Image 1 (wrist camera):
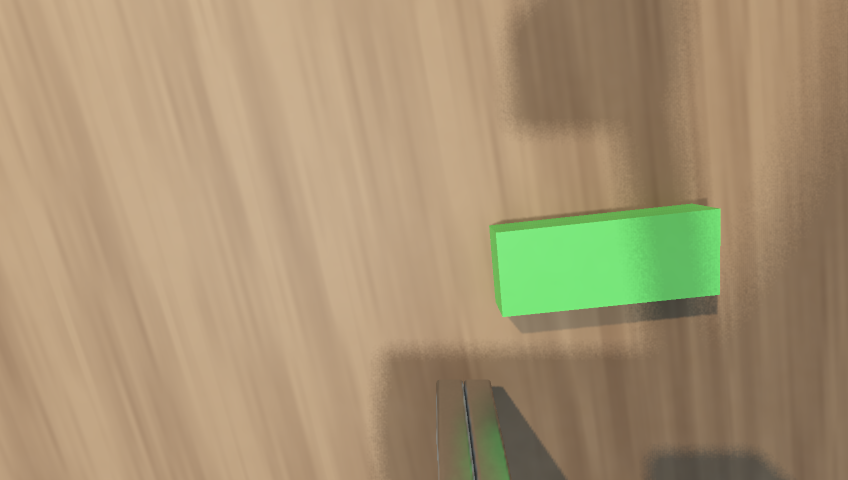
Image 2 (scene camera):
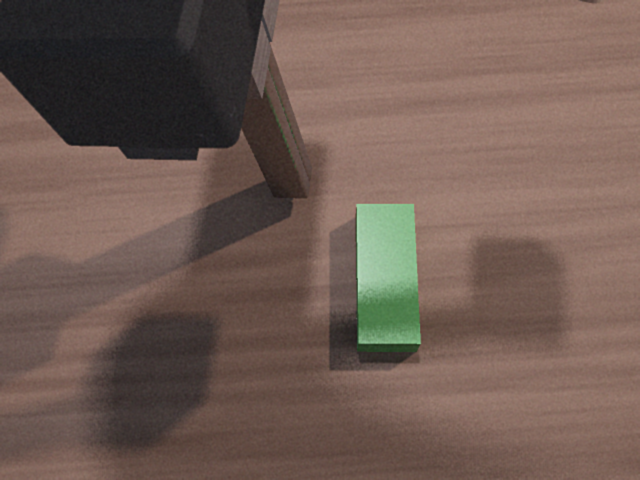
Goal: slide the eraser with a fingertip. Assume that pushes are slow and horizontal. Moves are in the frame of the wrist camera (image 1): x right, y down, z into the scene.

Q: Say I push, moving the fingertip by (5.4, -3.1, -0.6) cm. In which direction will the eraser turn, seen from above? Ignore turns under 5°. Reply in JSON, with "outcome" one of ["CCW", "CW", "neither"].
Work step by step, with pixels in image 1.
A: The push goes from (462, 398) to (671, 288).
In image 1, it goes mostly right.
The center of mass is at (599, 258).
The push's line passes below the center of mass.
Pushing right, below the center of mass, turns it counterclockwise.
Answer: {"outcome": "CCW"}

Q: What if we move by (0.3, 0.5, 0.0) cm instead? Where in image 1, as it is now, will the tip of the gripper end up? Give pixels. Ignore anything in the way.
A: (471, 417)
